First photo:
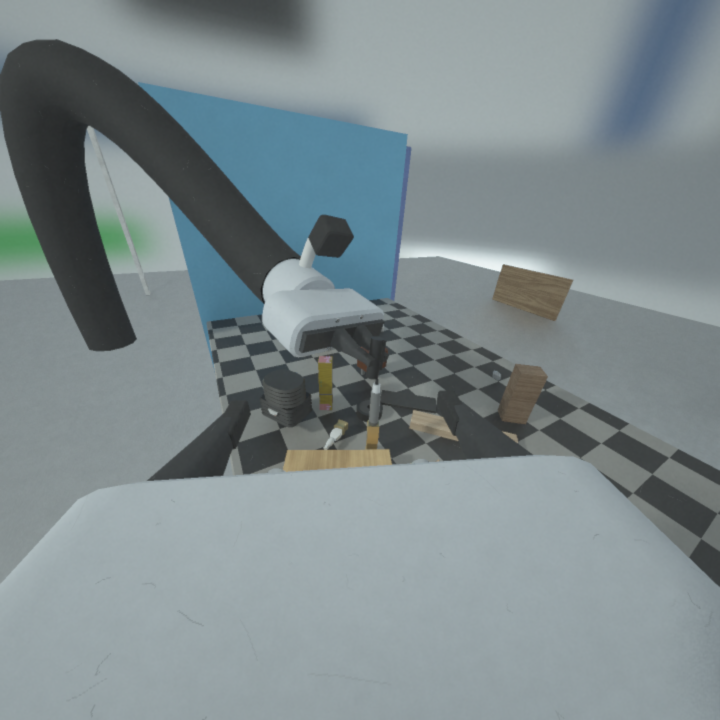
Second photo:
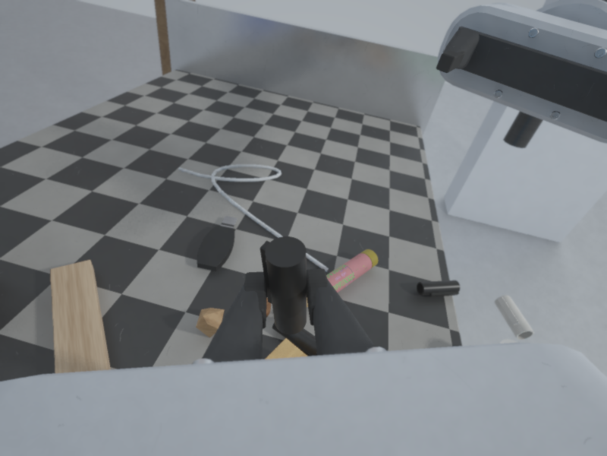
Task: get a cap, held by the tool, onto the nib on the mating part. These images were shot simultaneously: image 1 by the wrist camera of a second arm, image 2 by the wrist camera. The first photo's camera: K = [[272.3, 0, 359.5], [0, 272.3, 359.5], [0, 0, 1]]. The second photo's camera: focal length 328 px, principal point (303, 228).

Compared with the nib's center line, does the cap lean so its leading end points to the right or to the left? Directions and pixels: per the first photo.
Left
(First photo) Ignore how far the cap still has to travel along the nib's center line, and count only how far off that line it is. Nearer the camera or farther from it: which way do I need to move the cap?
Farther from it.
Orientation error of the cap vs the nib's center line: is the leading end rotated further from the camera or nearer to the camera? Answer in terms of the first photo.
Nearer
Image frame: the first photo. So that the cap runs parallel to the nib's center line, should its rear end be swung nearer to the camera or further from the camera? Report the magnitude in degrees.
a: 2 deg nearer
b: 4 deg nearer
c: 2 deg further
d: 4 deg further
b
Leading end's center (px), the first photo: (371, 377)
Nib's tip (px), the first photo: (377, 379)
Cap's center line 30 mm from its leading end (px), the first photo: (376, 348)
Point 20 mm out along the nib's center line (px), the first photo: (378, 362)
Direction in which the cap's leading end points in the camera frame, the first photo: [-0.12, 0.93, 0.35]
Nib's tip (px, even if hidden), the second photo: (242, 355)
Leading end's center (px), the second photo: (290, 320)
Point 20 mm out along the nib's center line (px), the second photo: (240, 329)
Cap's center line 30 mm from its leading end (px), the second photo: (287, 271)
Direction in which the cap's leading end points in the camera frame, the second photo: [0.01, 0.72, 0.70]
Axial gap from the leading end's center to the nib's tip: 12.0 mm
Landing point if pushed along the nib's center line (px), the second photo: (288, 335)
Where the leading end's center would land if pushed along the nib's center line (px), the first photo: (371, 387)
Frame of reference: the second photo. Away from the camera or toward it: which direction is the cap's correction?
Toward the camera.
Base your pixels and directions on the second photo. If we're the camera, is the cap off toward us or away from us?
away from us
